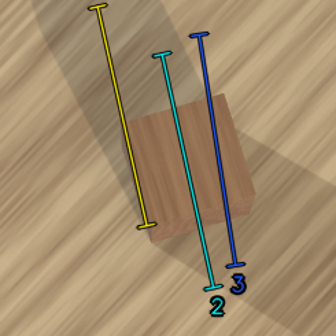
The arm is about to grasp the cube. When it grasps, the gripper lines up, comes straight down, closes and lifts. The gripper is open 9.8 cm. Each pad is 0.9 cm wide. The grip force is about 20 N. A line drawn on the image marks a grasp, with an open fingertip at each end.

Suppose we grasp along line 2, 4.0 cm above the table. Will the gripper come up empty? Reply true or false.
false
